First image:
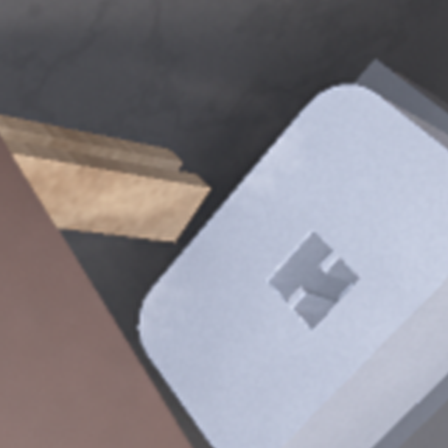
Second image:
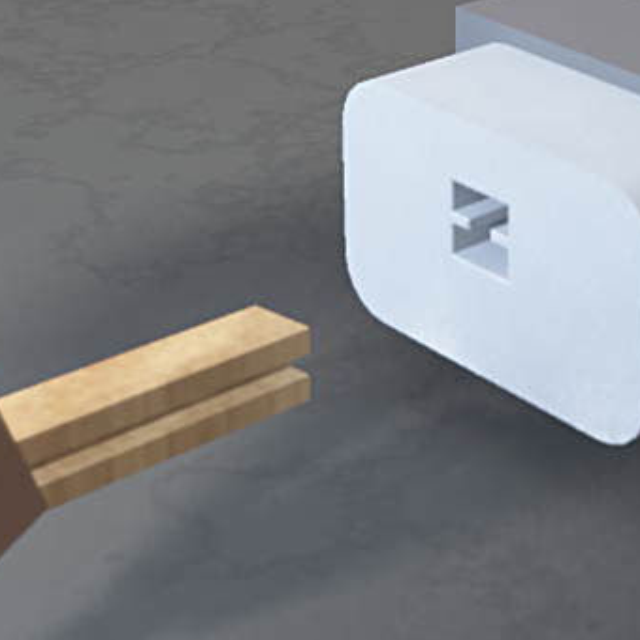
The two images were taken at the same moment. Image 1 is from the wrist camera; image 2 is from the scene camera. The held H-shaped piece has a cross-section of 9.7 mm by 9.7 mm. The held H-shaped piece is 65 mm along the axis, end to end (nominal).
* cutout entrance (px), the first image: (311, 279)
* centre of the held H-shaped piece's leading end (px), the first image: (171, 194)
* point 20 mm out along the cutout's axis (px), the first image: (237, 254)
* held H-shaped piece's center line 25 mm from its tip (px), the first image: (49, 175)
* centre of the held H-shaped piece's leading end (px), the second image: (282, 352)
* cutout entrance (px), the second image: (478, 230)
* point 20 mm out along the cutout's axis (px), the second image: (359, 276)
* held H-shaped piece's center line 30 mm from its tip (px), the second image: (83, 431)
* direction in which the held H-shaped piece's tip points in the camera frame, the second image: [0.62, -0.22, 0.75]
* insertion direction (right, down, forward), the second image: [0.70, -0.26, 0.66]
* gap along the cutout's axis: 31 mm
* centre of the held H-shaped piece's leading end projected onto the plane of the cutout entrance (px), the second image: (468, 277)
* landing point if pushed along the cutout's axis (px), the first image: (289, 238)
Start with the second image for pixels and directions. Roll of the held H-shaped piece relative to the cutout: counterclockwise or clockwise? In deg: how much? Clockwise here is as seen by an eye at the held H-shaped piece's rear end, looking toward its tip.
counterclockwise, 2°
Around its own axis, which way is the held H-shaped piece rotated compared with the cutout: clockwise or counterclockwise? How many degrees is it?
counterclockwise, 2°
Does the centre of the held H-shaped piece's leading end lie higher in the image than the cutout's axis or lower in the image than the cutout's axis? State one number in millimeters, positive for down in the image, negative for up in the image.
5
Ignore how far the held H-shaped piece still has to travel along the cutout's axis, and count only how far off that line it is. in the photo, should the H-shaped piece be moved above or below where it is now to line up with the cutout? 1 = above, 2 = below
1
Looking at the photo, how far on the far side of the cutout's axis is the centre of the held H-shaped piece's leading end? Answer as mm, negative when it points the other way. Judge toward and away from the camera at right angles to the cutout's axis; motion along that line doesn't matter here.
6
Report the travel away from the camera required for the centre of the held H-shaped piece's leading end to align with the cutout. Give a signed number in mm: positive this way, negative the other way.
-6
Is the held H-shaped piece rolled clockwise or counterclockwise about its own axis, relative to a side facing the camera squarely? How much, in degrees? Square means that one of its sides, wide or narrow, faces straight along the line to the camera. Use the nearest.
clockwise, 31°
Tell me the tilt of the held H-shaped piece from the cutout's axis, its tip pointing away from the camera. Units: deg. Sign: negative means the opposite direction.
7
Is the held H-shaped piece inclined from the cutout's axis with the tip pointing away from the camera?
yes
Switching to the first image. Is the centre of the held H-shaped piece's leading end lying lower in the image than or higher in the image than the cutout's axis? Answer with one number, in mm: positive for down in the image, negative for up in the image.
-5
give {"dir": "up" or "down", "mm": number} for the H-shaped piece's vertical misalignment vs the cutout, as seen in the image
{"dir": "up", "mm": 5}
